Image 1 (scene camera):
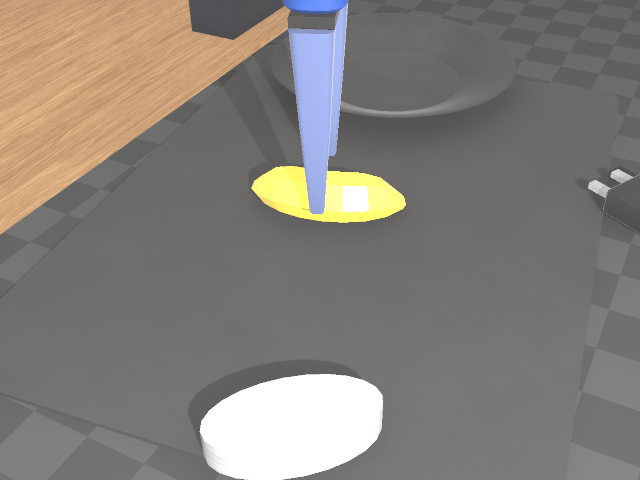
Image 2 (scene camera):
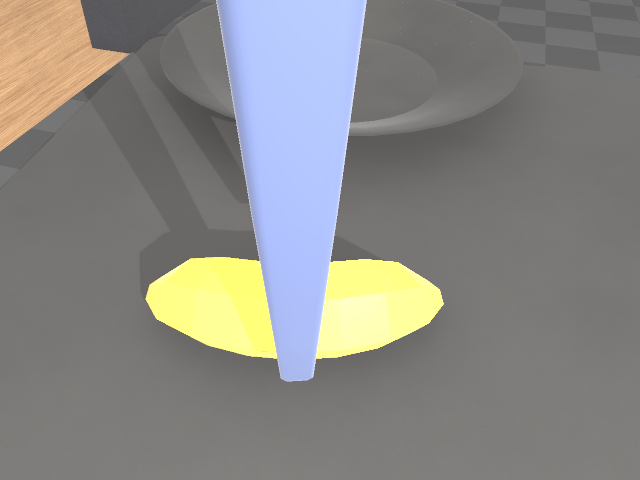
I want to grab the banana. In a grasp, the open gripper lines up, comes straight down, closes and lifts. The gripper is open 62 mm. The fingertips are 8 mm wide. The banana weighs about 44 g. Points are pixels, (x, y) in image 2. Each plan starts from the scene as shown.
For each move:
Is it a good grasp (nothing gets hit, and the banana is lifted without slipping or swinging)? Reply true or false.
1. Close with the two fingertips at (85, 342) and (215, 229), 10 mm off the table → false
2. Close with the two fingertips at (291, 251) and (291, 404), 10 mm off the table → true
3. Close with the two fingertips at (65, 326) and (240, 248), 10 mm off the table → false
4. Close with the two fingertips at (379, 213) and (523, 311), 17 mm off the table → false
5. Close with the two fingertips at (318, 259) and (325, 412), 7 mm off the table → true
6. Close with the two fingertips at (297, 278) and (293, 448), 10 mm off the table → true
